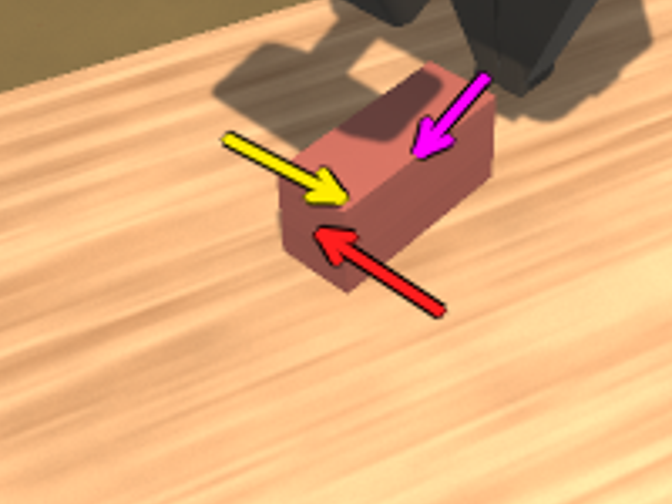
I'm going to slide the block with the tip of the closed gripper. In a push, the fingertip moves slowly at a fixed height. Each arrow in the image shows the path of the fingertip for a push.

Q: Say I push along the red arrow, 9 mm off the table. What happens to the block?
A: It slides, and turns clockwise by about 45° (seen from above).

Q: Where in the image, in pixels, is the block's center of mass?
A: (390, 173)

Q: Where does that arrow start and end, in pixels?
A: From (439, 311) to (321, 233)
